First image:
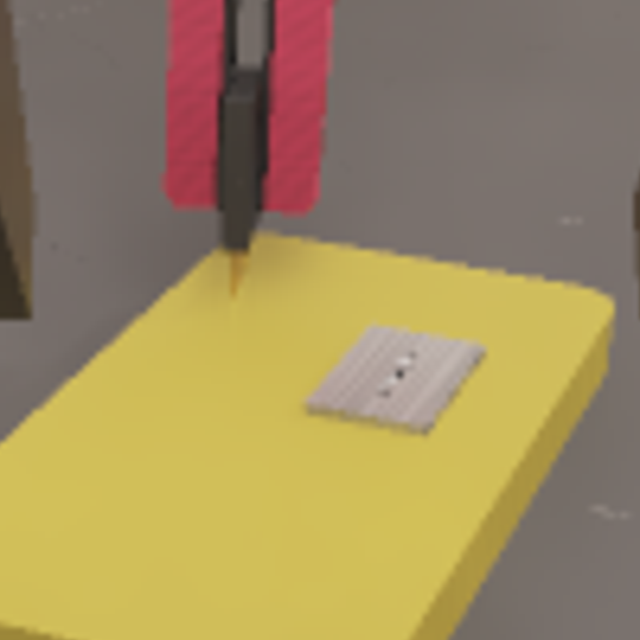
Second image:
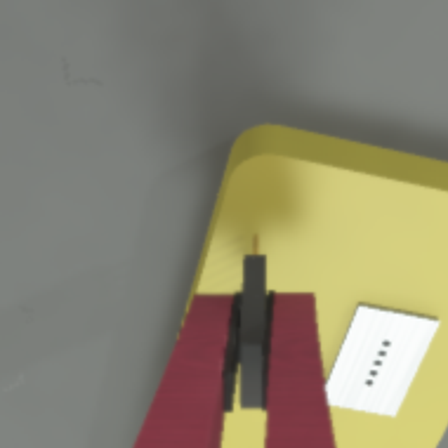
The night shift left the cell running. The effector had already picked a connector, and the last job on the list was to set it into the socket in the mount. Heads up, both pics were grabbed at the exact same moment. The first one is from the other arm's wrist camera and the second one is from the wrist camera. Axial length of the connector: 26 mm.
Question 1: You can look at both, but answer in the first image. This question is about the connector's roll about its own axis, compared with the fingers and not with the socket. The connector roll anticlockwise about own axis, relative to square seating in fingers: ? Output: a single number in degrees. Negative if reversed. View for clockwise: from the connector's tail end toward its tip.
-2
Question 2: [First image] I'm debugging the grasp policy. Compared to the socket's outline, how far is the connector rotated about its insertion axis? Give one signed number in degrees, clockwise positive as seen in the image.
-14°
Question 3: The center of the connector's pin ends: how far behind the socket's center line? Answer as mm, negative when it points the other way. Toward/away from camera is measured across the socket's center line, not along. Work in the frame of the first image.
25.4
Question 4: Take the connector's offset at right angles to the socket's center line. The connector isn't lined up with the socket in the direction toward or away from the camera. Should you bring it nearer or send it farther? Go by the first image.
Nearer
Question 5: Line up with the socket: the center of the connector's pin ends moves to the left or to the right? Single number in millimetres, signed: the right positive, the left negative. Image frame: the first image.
19.8
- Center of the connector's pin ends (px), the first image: (238, 280)
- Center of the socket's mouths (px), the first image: (397, 373)
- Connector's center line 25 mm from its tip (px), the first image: (245, 90)
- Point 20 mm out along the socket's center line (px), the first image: (409, 211)
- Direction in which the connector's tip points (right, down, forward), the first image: [-0.02, 0.91, 0.42]
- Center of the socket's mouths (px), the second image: (377, 363)
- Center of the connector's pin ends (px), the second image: (256, 260)
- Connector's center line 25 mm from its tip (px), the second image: (251, 373)
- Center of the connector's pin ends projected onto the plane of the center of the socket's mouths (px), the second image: (256, 259)
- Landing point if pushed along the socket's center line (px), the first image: (238, 281)
